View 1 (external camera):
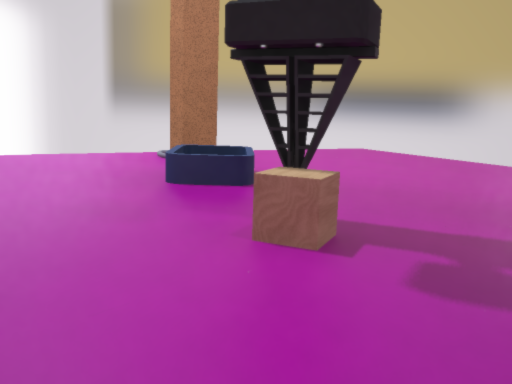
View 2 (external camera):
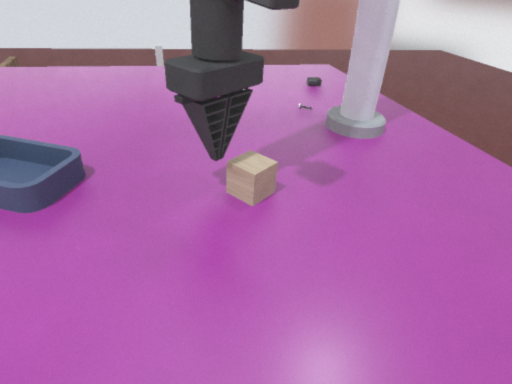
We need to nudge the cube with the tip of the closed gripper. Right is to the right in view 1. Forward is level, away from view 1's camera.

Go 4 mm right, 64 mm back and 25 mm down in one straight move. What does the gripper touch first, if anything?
The cube
